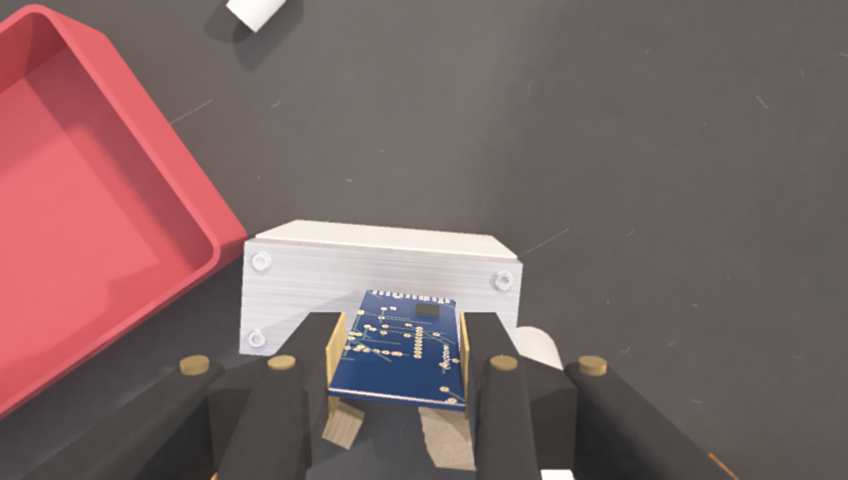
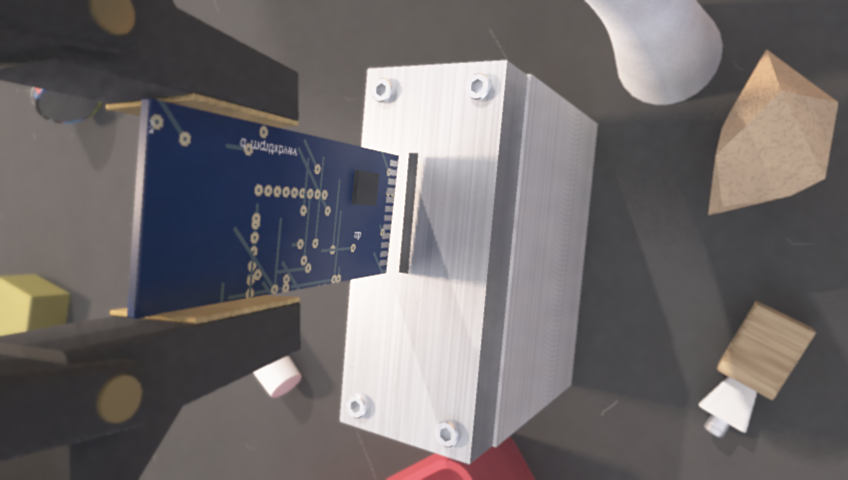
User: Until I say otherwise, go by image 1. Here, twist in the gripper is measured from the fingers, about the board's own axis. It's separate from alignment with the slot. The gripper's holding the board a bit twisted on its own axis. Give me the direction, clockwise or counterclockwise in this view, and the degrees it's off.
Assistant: Clockwise, 7°
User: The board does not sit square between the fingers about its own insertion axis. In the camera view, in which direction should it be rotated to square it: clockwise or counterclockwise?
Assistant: Counterclockwise
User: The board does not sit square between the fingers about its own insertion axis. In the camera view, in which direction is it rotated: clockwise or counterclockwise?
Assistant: Clockwise
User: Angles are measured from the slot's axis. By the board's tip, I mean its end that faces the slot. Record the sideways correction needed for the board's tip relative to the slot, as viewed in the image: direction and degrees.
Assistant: Left, 2°
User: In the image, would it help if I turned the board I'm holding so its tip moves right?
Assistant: No
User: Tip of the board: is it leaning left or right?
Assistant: Right.
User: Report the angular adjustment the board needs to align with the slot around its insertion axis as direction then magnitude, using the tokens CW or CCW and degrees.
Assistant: CCW 2
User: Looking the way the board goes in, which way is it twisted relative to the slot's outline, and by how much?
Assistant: Clockwise, 2°
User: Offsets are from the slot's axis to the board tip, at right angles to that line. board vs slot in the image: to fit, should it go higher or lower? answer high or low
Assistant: low
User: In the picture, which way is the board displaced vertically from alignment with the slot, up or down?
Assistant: Up
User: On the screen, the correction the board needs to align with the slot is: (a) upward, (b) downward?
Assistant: (b) downward
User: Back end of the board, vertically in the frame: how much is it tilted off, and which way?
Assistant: 6°, down
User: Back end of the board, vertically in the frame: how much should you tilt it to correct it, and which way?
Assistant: 6°, up
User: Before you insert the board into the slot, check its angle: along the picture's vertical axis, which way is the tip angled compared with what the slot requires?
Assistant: Up
